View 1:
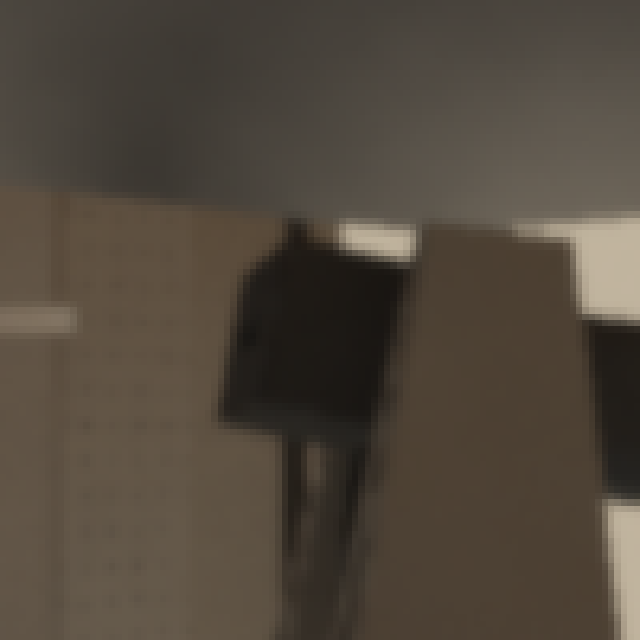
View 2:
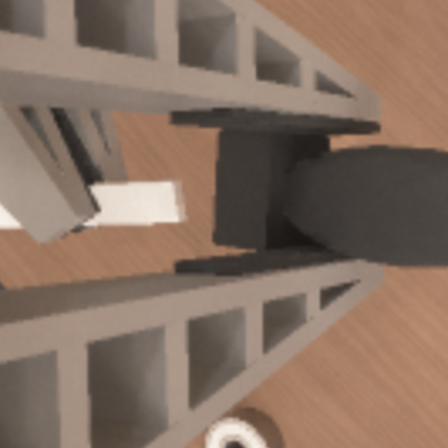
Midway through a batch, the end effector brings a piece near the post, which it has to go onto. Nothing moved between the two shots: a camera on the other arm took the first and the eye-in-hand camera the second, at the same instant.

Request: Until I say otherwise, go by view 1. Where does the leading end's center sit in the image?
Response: [249, 333]
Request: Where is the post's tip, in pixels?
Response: [75, 320]
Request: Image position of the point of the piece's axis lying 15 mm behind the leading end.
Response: [456, 378]
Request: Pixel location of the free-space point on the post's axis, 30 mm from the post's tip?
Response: [502, 320]
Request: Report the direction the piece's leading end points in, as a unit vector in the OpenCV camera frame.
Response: [-0.98, -0.21, -0.07]
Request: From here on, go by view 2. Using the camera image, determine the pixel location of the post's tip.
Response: [179, 201]
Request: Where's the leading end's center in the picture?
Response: [245, 187]
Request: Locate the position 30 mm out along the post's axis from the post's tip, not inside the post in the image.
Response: [365, 193]
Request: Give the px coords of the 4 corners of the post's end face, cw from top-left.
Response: [172, 182], [180, 179], [186, 219], [178, 222]
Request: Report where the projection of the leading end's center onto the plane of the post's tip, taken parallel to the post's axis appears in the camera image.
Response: [173, 190]
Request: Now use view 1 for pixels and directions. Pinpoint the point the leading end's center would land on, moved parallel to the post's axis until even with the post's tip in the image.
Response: [75, 333]
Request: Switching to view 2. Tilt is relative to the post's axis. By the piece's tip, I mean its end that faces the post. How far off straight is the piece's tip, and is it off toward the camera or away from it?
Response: 11°, away from the camera
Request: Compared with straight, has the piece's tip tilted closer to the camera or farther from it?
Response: Farther from the camera.
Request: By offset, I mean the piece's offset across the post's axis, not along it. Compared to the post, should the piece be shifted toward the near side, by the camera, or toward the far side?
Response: Toward the far side, 1 mm.
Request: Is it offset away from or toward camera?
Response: Toward
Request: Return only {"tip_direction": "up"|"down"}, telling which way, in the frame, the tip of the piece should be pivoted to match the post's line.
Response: {"tip_direction": "down"}
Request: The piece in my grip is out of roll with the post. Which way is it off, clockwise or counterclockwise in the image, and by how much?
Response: Clockwise, by 9°.
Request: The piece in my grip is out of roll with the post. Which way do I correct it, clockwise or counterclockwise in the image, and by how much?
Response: Counterclockwise, by 9°.
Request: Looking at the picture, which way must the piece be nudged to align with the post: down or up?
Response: Down
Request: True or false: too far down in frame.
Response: False
